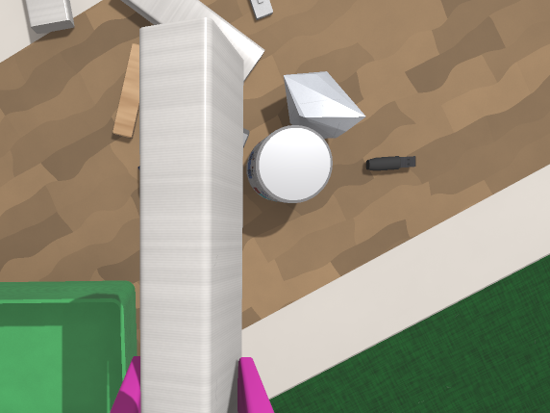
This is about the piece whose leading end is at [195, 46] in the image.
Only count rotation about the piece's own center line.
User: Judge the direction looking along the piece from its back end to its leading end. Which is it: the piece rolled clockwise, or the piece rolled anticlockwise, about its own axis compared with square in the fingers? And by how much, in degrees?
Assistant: 20° anticlockwise
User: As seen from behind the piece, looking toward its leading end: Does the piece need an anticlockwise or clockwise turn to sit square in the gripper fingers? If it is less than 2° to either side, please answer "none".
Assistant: clockwise
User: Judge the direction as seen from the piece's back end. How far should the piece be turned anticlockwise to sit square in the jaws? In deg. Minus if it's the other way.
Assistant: -20
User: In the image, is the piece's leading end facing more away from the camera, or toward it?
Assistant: away
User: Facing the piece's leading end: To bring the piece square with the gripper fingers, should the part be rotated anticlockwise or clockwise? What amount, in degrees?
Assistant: 20° anticlockwise
